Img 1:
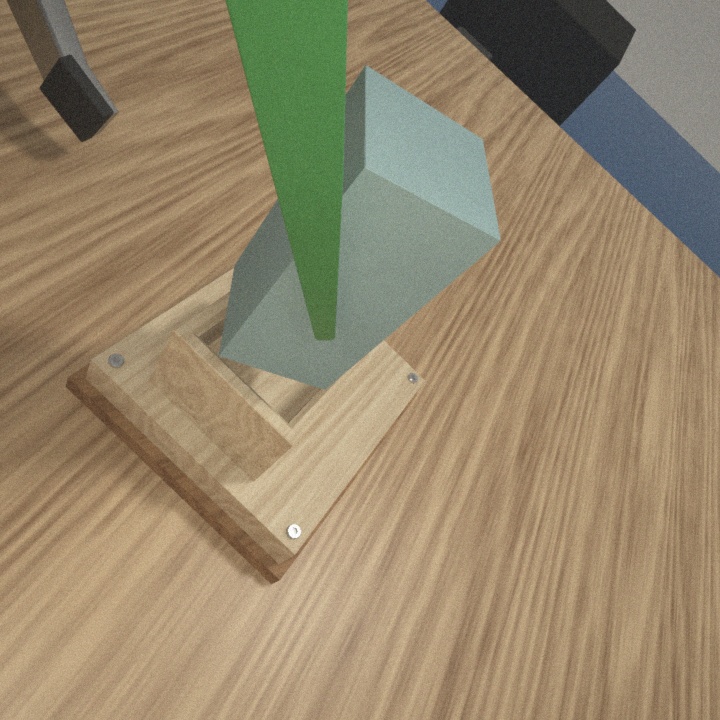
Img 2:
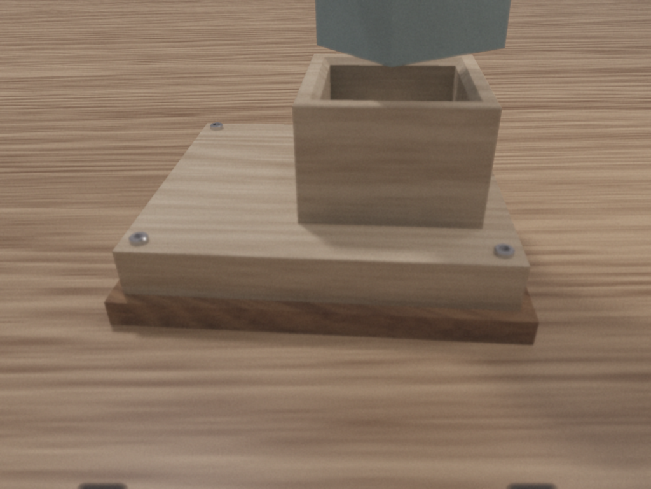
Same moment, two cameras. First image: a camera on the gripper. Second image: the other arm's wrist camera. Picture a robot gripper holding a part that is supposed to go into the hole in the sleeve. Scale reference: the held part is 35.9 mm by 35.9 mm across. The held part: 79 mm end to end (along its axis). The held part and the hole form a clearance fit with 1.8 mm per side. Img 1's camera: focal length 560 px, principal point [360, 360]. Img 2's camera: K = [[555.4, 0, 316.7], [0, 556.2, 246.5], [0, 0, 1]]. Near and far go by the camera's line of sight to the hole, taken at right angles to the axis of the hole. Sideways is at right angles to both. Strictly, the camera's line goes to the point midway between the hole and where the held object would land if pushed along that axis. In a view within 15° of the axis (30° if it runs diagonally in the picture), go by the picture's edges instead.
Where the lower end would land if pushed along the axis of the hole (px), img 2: [404, 80]
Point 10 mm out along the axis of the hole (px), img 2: [395, 40]

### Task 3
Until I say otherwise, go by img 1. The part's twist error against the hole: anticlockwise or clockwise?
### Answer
The twist error is anticlockwise.
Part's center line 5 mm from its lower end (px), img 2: [407, 27]
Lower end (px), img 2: [406, 46]
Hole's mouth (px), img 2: [393, 76]
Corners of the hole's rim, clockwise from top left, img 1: [200, 333], [275, 279], [353, 355], [290, 420]
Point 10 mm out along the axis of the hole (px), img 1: [294, 330]
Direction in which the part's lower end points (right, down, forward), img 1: [-0.54, 0.46, 0.71]
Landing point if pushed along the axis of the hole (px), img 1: [268, 341]
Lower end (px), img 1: [279, 327]

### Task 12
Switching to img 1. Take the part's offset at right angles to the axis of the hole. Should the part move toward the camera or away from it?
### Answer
away

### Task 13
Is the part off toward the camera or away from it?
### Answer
toward
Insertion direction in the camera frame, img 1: [-0.49, 0.48, 0.73]
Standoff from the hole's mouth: 9.1 mm
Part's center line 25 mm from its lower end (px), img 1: [316, 284]

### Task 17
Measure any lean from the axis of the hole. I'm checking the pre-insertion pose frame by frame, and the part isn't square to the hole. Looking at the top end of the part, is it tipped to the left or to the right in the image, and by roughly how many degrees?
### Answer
To the right, about 3°

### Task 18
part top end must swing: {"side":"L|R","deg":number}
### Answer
{"side":"L","deg":3}
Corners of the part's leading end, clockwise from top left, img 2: [316, 45], [418, 31], [504, 48], [390, 67]
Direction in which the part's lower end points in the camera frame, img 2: [0.04, 0.87, 0.50]
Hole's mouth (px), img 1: [282, 345]

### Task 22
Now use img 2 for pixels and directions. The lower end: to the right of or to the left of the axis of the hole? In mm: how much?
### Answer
3.2 mm right

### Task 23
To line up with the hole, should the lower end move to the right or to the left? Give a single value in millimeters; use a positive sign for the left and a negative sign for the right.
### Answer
+3.2
